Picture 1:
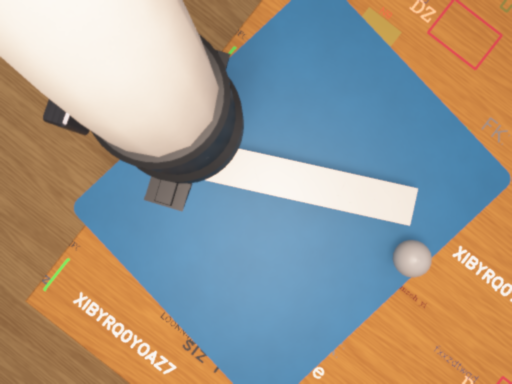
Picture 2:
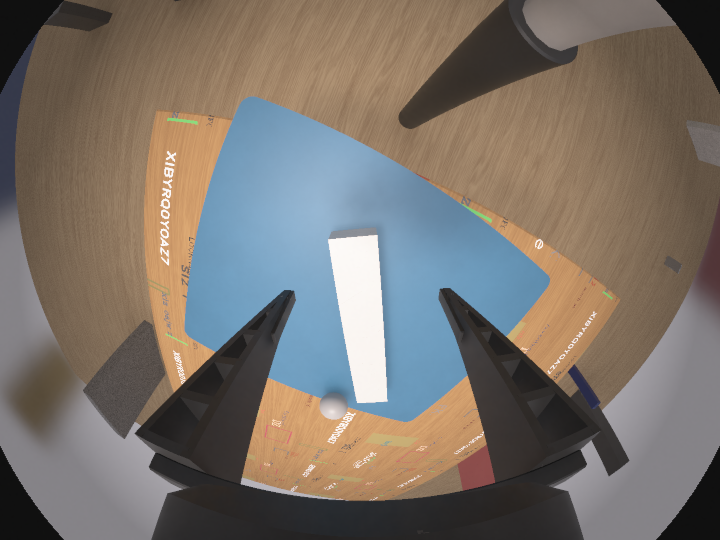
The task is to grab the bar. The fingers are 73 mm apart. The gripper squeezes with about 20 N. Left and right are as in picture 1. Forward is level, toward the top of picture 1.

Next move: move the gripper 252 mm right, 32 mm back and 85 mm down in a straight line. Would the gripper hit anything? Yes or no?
No
